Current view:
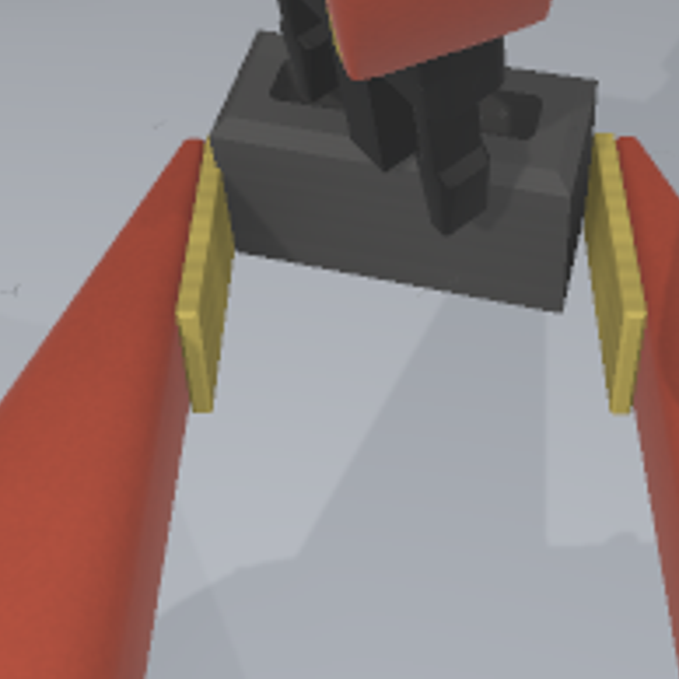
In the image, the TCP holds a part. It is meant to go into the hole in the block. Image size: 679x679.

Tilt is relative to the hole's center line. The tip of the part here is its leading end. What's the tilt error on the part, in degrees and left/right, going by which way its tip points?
3° right
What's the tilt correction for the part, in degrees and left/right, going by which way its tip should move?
3° left
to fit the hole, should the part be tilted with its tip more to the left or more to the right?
left
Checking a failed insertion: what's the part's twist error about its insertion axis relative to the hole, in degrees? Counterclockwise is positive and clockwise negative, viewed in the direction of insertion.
-38°
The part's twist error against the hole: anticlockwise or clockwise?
The twist error is clockwise.
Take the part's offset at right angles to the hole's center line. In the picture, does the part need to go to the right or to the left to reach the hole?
It needs to go to the right.
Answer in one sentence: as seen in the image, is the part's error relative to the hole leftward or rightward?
Its error is leftward.
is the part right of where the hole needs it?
no
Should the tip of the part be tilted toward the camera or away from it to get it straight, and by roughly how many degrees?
Toward the camera, 4°
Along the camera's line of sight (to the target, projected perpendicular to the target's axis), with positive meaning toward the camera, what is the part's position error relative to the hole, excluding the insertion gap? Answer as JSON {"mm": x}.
{"mm": 7.5}
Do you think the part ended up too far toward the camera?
Yes
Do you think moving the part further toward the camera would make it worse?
Yes
